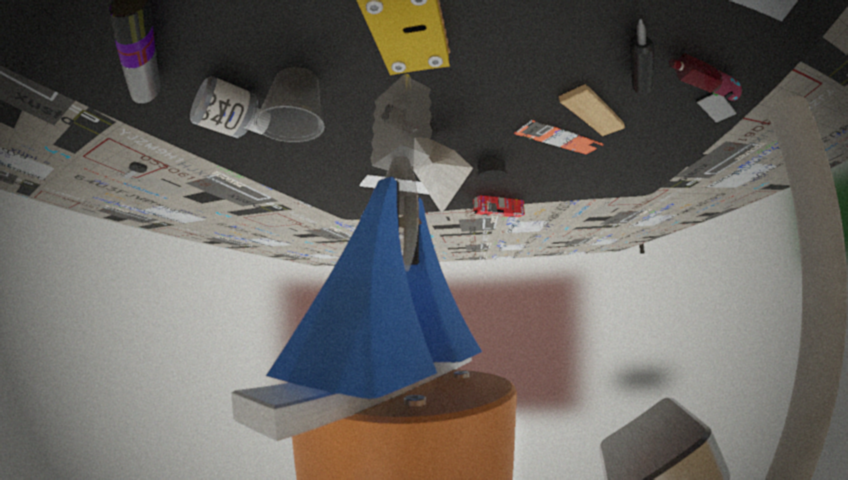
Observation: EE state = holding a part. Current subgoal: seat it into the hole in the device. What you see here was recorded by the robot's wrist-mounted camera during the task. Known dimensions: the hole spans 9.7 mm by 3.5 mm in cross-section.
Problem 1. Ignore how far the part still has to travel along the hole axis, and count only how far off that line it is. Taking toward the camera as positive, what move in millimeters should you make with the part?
8.7 mm
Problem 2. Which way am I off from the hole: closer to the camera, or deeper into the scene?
Deeper into the scene.
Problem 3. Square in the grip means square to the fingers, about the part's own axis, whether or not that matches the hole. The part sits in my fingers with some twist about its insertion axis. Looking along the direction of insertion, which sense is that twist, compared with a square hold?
Counterclockwise
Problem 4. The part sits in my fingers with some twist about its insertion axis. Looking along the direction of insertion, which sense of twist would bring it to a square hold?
Clockwise
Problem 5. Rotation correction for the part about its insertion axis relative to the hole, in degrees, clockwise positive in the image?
+39
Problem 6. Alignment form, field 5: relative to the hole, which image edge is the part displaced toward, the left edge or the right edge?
Left edge
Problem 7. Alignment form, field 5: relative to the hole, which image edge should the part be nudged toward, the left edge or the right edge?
Right edge
